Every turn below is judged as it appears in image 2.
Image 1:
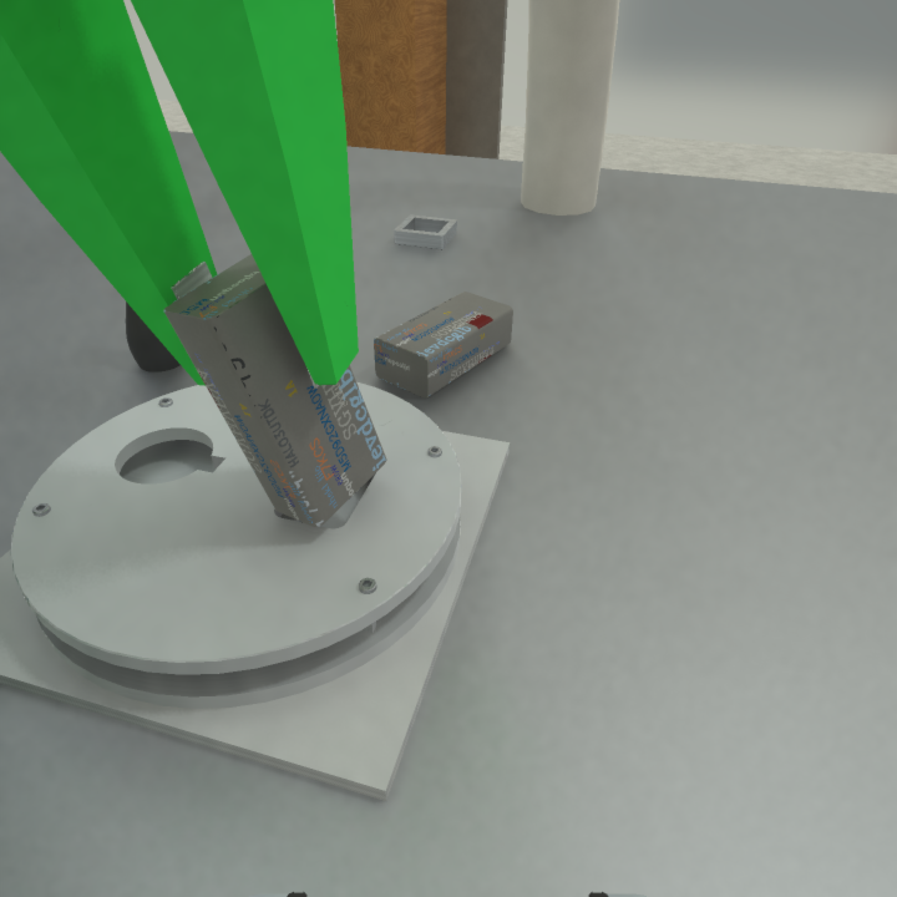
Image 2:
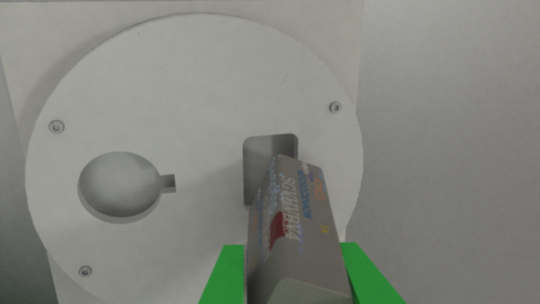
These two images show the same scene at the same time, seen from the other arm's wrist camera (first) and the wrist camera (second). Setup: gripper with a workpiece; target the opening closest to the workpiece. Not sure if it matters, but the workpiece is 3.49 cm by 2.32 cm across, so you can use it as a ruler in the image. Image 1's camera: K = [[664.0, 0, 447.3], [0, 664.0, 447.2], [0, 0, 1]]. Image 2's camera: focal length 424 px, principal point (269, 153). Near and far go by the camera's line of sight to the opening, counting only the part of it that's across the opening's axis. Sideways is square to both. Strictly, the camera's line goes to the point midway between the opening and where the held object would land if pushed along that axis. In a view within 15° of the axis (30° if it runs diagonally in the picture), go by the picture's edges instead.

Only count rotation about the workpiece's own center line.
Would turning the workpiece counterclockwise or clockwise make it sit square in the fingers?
counterclockwise
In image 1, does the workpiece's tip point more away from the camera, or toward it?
away
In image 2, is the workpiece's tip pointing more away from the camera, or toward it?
away
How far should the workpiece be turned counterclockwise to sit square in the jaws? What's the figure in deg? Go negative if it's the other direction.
21
